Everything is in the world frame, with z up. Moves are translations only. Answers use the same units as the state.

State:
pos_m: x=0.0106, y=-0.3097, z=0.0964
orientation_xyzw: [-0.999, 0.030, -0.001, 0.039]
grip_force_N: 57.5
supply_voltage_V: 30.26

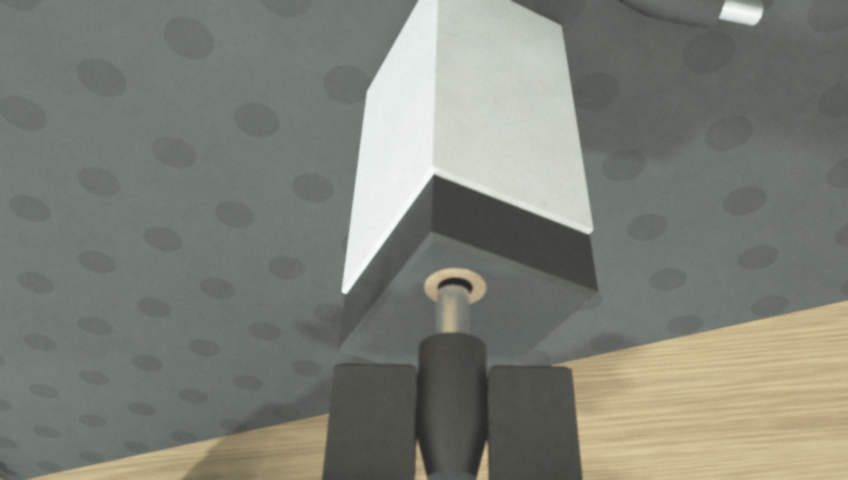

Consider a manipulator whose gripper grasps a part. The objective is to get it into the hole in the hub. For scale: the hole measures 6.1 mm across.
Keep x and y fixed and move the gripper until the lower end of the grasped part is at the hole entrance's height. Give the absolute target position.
x=0.0106, y=-0.3097, z=0.0961
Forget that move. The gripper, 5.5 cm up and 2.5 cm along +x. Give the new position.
x=0.0356, y=-0.3097, z=0.1514
